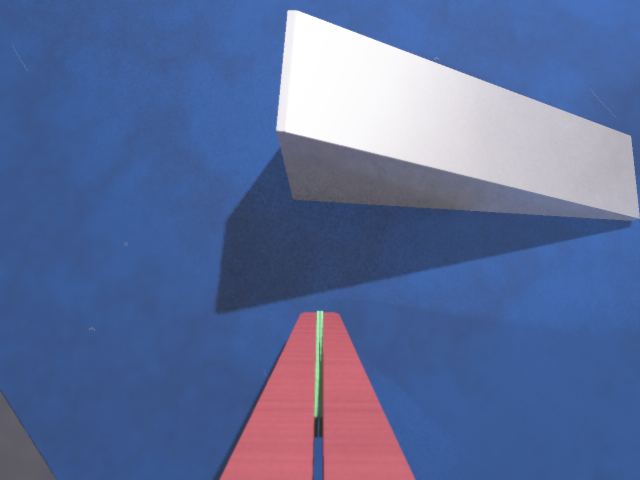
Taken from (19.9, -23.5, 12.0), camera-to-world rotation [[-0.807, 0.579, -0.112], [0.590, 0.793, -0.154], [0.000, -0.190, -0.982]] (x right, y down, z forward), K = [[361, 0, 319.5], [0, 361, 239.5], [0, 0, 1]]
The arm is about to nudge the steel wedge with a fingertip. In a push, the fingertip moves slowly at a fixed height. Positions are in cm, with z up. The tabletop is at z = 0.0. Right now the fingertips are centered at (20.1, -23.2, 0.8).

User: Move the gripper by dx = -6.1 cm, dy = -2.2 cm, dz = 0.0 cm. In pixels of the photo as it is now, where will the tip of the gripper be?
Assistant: (429, 152)

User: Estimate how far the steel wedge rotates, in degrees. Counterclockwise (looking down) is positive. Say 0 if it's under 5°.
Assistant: 0

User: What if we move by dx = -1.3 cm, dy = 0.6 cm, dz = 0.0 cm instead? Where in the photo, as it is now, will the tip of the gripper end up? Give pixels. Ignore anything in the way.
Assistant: (366, 310)
